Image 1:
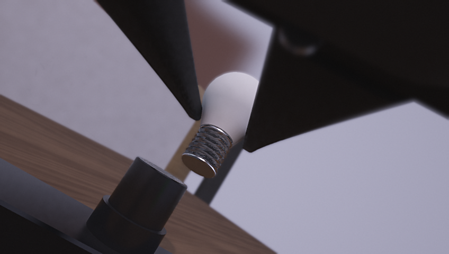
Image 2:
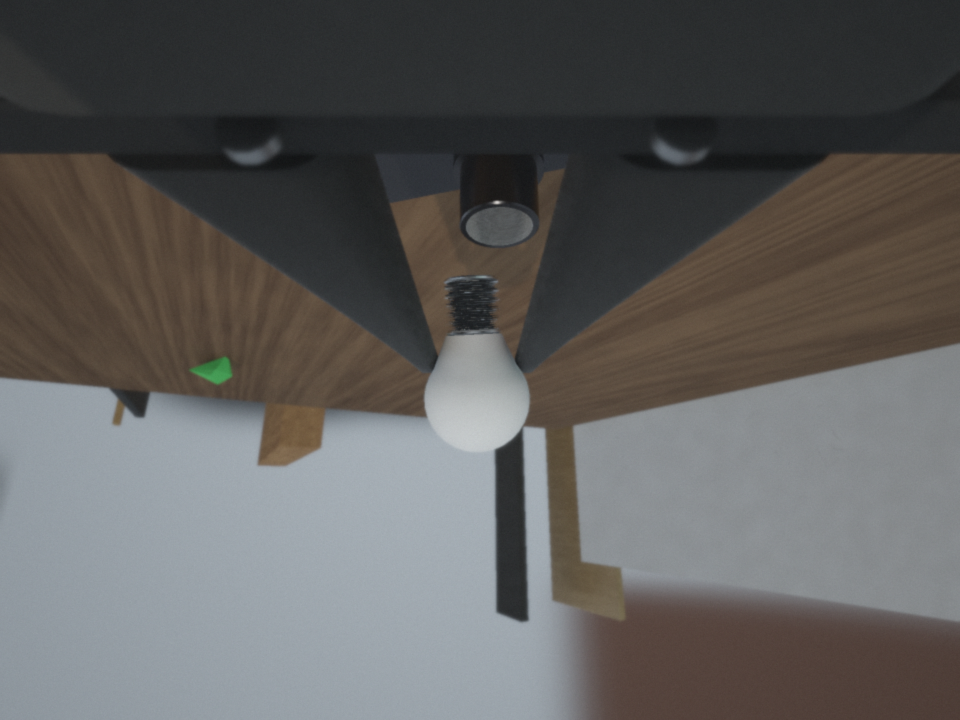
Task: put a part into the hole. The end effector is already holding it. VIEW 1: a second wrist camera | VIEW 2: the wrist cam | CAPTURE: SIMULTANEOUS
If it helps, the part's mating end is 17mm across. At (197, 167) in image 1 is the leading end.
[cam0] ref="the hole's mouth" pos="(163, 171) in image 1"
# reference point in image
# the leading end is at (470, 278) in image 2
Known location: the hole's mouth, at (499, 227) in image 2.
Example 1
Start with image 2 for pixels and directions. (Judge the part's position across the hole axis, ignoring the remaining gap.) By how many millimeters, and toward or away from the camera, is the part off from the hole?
15 mm away from the camera.
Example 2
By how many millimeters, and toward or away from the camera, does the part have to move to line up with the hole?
15 mm toward the camera.
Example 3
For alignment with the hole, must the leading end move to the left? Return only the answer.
No
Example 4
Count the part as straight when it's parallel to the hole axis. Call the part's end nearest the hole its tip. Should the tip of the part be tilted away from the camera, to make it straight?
Yes
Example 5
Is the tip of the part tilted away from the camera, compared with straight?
No
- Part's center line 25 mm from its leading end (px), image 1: (224, 123)
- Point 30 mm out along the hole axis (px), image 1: (205, 104)
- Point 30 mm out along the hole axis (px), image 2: (500, 329)
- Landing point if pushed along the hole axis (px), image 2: (470, 255)
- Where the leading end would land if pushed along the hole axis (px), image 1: (187, 183)
